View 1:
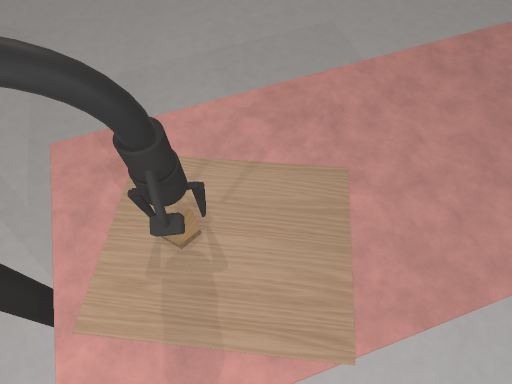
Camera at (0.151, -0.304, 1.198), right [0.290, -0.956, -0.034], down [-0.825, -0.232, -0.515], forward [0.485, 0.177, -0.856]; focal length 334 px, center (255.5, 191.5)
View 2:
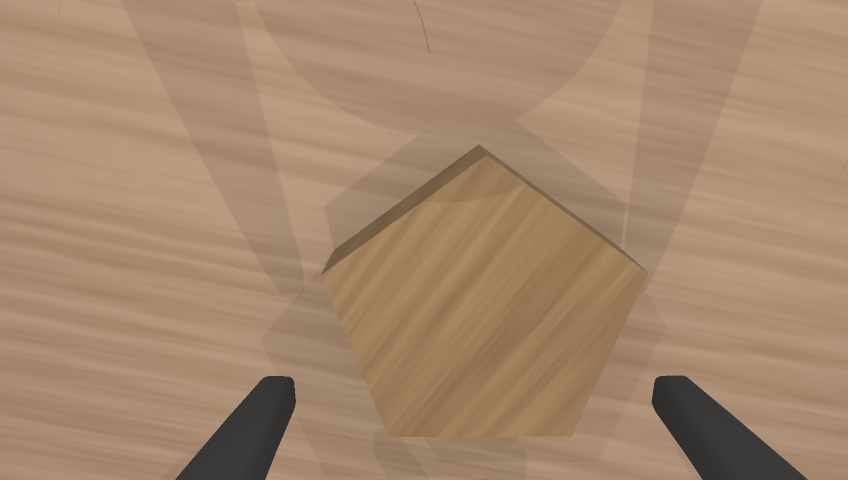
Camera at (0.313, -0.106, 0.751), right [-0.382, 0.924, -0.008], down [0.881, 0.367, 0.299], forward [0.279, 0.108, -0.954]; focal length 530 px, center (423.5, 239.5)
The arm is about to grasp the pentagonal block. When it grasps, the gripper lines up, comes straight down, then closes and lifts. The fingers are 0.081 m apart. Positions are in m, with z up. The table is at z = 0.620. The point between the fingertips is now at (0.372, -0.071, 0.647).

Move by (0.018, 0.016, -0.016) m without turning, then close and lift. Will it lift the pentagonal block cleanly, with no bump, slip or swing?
No

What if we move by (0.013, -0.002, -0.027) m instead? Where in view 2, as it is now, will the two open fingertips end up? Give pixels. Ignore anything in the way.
(295, 371) and (583, 370)
